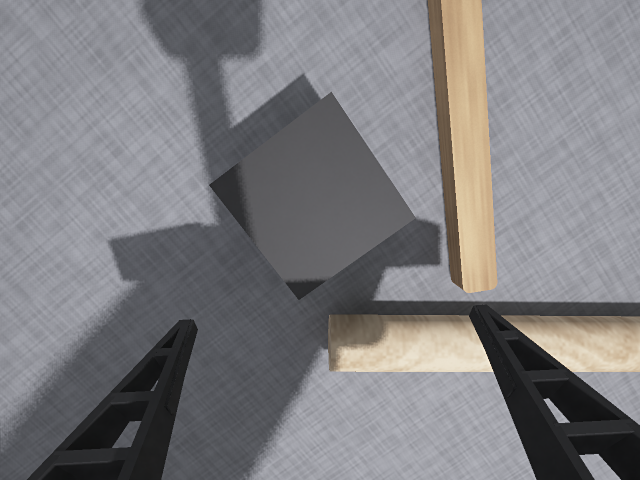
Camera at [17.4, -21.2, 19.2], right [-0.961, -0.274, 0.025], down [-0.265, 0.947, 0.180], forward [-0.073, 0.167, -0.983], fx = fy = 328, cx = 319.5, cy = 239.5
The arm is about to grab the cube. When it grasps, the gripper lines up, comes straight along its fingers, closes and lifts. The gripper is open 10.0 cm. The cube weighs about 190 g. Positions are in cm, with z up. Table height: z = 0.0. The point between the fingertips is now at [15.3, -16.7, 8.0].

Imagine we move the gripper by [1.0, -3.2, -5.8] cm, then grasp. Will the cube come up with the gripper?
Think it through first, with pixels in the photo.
Open fingertips: [229, 214] and [422, 205]
Their height above the table: 2.2 cm
Way in: clear.
The fingers overlap it by 4.5 cm from their tips.
Width at the pads: 7.3 cm
Once gripped, the pads press on it about 15° from head-on.
Weight: about 190 g
Center of mass: [313, 197]
The pads can hold that.
Answer: Yes
